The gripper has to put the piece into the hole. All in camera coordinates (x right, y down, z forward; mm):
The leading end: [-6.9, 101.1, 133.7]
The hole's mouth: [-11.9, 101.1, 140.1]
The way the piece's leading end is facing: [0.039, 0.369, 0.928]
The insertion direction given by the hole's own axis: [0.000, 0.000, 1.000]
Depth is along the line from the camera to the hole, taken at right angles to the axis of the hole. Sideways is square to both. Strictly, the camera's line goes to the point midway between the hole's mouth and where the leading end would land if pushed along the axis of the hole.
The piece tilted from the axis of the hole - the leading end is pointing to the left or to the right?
Right

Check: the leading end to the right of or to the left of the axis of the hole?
Right

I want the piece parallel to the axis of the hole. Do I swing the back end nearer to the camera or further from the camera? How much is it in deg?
Further, 21.4 degrees
